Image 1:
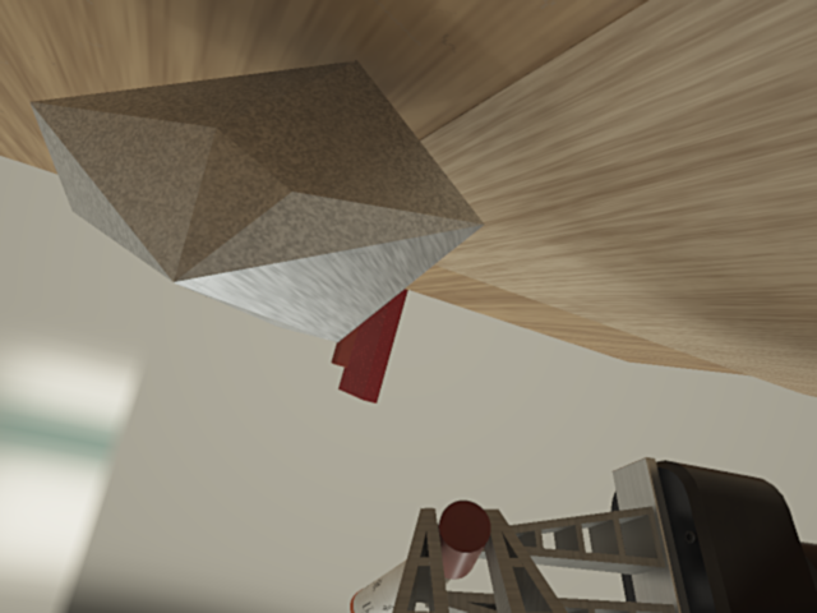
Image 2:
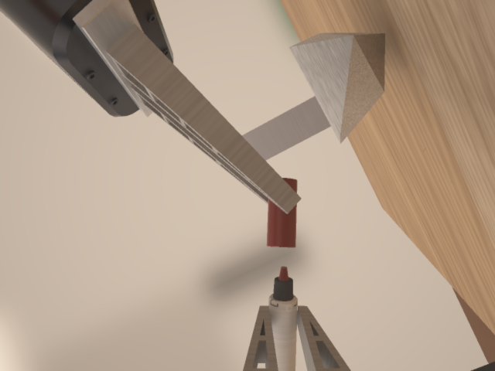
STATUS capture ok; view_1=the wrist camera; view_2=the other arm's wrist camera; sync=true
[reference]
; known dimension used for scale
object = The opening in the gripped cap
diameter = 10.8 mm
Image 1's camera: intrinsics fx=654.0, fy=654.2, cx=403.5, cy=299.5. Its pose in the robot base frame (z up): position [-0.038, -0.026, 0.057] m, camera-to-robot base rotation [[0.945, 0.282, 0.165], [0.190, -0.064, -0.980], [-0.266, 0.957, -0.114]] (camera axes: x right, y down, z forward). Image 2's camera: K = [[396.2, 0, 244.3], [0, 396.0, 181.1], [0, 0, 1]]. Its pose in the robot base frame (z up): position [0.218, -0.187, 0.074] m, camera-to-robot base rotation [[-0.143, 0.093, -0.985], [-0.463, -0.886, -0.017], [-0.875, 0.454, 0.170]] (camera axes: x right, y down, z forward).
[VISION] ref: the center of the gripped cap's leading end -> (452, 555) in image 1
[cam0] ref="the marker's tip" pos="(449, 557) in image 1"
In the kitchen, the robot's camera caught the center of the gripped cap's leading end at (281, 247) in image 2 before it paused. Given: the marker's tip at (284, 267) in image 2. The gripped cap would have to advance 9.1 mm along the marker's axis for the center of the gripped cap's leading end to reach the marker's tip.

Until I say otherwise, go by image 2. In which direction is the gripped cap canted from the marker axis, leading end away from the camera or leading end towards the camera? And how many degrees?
15 deg towards
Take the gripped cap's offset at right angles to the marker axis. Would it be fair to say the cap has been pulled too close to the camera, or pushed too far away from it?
pushed
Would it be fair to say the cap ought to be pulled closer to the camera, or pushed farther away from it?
pulled
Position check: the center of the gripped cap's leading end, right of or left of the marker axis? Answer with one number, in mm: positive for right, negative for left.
-2
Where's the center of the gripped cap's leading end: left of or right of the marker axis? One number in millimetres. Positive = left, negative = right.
2
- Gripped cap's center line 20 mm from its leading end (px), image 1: (459, 538)
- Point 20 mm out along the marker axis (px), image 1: (473, 543)
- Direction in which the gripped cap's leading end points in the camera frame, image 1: [-0.04, 0.57, 0.82]
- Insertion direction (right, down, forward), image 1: [-0.29, 0.52, 0.80]
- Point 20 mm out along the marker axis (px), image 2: (285, 225)
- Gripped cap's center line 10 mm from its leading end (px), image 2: (281, 226)
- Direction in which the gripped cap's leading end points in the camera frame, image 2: [-0.05, 0.99, -0.16]
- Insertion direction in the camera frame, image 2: [-0.02, 1.00, 0.10]
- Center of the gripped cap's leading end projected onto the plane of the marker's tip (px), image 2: (280, 265)
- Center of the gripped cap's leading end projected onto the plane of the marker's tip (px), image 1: (442, 561)
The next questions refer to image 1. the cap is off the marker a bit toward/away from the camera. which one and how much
toward, 3 mm
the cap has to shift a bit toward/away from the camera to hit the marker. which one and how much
away, 3 mm
